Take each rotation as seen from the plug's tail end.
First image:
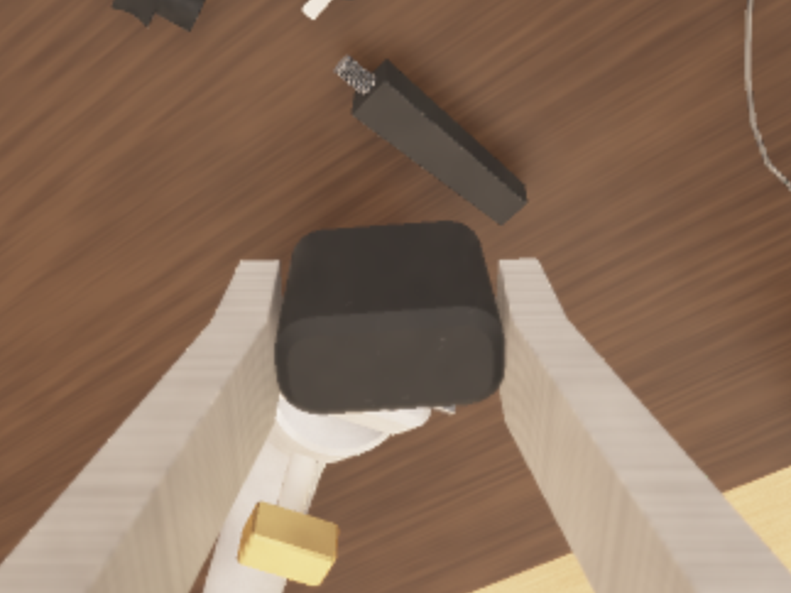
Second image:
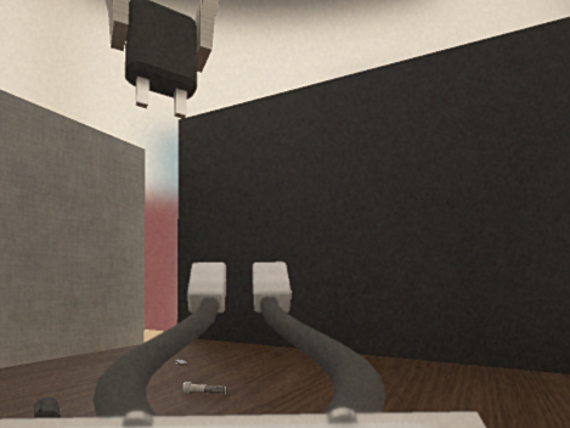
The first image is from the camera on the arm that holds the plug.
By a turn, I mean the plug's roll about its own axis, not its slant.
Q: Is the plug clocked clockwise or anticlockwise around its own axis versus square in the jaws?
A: anticlockwise
